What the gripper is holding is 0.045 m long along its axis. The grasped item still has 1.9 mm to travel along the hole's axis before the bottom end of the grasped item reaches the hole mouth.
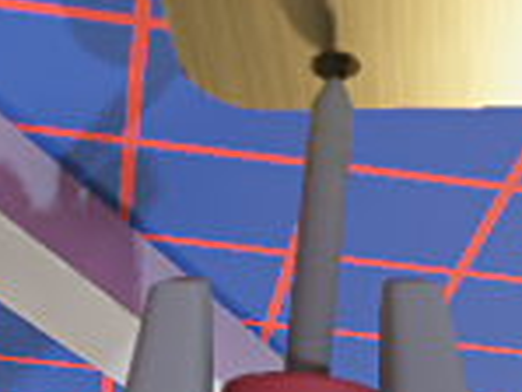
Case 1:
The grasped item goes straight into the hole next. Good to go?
No. Swing the grasped item's tail end 3° right and 9° to the near side, pivoting on its leading end. Then slide it straight in.

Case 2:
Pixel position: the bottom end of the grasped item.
(334, 83)

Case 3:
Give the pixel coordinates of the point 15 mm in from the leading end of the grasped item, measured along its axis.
(319, 236)

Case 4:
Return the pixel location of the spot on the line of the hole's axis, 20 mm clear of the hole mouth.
(326, 257)

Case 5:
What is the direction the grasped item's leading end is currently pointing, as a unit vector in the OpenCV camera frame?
[0.10, -0.97, 0.24]

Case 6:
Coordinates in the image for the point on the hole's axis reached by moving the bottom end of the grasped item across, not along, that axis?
(333, 83)

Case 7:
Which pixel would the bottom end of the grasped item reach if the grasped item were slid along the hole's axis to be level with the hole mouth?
(335, 66)
